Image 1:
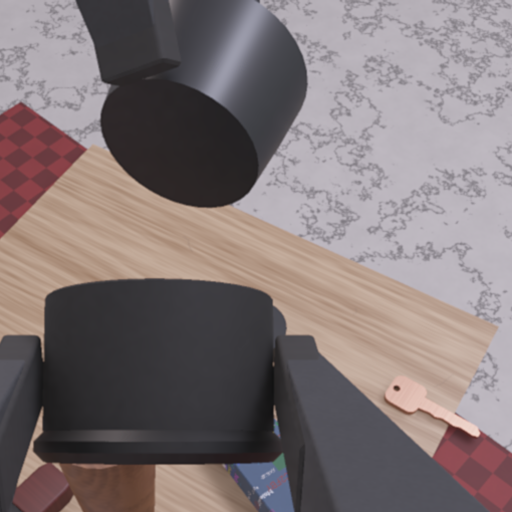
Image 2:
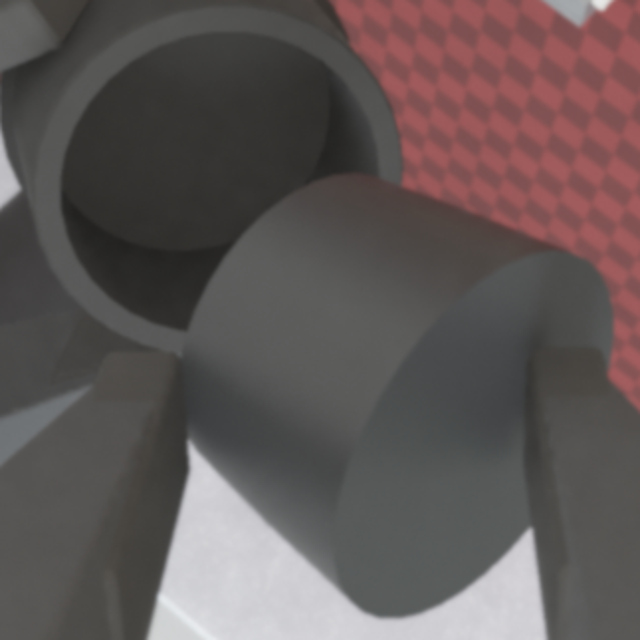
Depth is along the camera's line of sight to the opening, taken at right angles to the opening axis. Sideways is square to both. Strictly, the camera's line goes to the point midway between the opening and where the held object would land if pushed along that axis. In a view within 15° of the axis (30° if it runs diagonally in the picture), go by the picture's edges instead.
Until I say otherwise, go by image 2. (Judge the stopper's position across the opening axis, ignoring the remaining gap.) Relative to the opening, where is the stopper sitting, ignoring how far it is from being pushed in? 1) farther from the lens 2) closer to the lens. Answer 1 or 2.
1

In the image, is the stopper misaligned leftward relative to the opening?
No

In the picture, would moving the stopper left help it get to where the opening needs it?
Yes

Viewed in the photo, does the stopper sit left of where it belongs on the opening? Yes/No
No

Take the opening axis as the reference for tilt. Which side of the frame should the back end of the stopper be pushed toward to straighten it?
Left

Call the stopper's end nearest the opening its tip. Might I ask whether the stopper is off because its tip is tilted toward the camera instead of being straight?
Yes
